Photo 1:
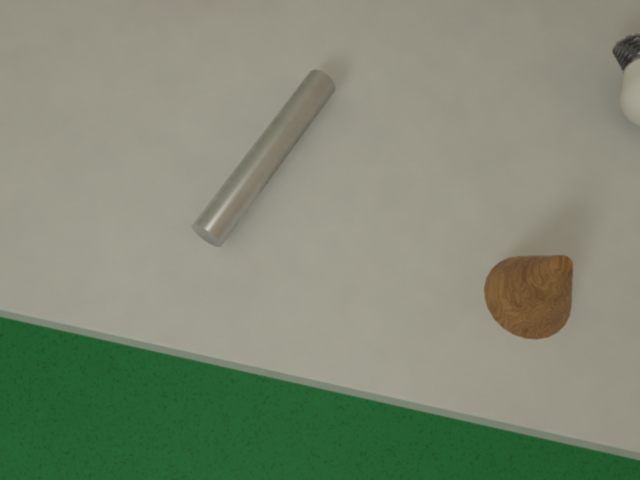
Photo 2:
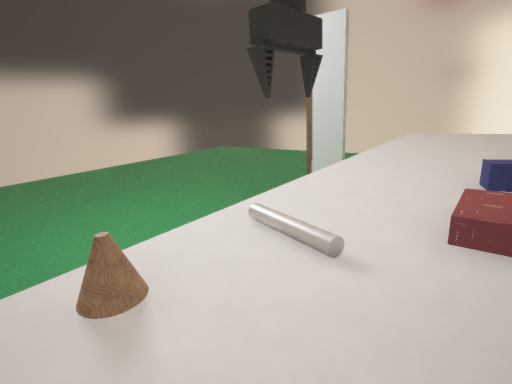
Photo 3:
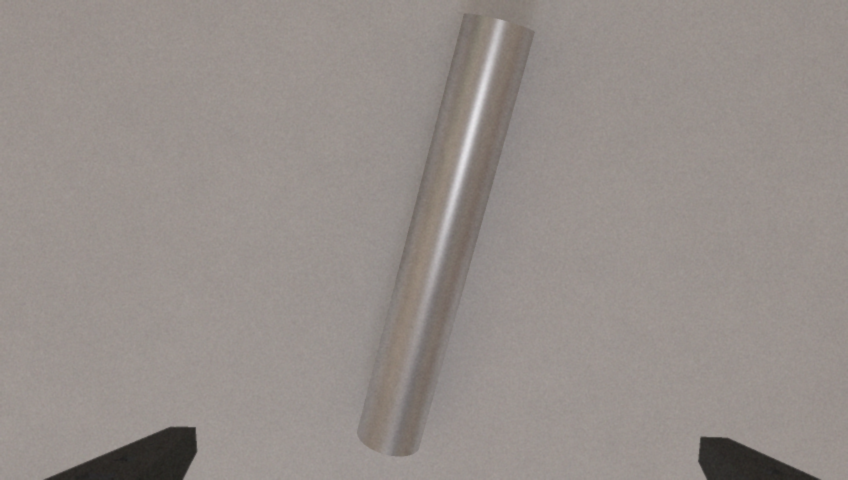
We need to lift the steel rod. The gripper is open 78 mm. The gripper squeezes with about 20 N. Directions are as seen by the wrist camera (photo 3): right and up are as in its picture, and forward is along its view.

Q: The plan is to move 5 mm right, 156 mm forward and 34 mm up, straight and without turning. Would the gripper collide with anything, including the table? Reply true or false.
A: false

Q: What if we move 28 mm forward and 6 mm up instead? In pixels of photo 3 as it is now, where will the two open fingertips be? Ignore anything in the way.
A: (241, 369) and (643, 376)

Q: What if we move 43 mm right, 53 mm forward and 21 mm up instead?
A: (454, 283) and (797, 288)
